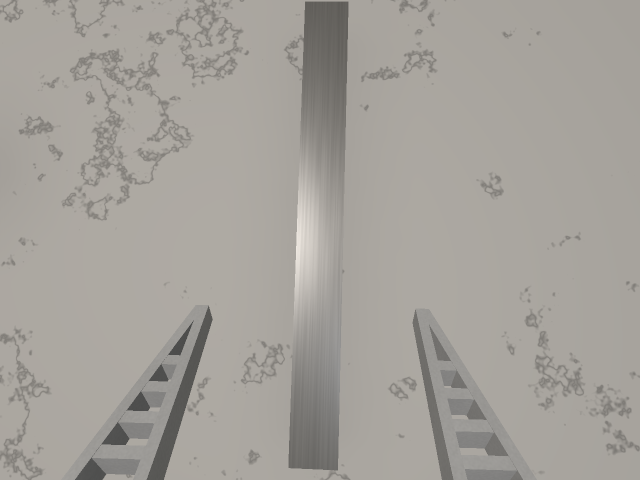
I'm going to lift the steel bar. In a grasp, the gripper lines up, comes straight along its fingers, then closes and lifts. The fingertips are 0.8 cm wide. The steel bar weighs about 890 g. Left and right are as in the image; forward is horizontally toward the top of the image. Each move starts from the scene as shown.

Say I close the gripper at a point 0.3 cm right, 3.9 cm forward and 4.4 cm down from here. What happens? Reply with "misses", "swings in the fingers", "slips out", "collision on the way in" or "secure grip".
secure grip

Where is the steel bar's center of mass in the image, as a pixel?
[321, 223]

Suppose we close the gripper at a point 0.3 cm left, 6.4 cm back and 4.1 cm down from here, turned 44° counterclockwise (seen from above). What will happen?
It slips out as the fingers close.

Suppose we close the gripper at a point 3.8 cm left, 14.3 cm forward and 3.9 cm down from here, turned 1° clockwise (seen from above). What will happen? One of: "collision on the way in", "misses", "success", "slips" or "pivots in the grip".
collision on the way in

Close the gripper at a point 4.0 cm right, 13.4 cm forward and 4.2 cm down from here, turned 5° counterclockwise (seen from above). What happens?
A finger hits the steel bar on the way in.

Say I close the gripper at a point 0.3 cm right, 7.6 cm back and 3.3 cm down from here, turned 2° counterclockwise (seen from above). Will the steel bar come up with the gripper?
No.

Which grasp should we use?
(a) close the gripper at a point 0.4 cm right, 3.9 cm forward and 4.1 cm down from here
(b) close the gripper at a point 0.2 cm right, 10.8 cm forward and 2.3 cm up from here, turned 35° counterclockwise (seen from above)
(a)
